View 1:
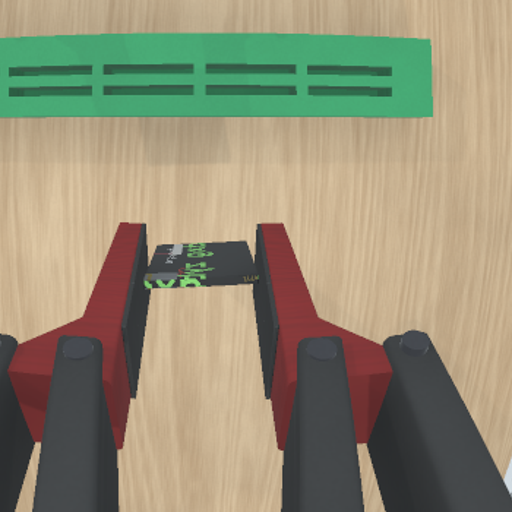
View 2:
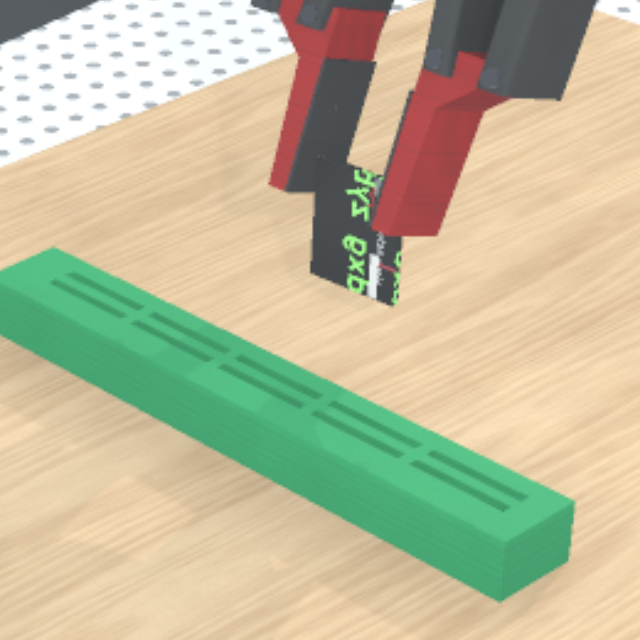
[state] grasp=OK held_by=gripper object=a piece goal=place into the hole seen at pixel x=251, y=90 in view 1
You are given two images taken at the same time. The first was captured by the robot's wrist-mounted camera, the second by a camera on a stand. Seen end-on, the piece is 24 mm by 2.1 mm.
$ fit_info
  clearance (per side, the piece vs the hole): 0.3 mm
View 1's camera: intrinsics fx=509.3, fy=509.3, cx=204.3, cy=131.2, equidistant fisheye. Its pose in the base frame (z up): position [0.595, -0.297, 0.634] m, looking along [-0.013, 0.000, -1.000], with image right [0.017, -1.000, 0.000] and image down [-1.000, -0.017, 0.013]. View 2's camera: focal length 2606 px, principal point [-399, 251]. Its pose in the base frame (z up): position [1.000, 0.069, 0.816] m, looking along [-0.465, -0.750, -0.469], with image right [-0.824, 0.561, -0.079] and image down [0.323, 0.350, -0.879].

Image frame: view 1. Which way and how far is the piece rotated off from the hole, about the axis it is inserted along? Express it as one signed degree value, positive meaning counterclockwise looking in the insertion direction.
+3°
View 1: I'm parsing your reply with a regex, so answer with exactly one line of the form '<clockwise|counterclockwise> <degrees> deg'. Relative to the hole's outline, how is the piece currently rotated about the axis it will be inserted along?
counterclockwise 3 deg
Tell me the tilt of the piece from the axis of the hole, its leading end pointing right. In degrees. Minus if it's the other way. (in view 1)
0
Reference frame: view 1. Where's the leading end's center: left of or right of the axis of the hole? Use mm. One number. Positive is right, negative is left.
-13
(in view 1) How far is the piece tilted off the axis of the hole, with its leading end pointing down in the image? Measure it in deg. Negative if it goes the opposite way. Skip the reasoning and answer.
0
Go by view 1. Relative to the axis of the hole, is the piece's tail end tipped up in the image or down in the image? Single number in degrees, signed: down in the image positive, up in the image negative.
0
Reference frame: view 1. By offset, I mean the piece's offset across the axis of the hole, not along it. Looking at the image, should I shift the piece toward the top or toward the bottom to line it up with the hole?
Shift it toward the top of the image.
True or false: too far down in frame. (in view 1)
True
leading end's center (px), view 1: [201, 246]
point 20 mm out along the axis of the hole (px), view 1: [259, 84]
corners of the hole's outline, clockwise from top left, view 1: [205, 85], [296, 85], [296, 95], [205, 94]
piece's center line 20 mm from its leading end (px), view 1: [201, 266]
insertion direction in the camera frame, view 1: [0.00, -0.01, 1.00]
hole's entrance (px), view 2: [188, 332]
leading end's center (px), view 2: [353, 288]
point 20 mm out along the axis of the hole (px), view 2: [191, 258]
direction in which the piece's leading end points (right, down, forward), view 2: [0.08, 0.88, 0.47]
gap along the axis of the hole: 1 mm
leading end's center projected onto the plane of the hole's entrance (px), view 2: [353, 292]
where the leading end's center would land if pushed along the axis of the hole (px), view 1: [202, 245]
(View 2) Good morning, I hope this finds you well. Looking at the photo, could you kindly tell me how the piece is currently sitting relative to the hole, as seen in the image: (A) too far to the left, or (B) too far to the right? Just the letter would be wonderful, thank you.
B
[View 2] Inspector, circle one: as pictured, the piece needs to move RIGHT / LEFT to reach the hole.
Left
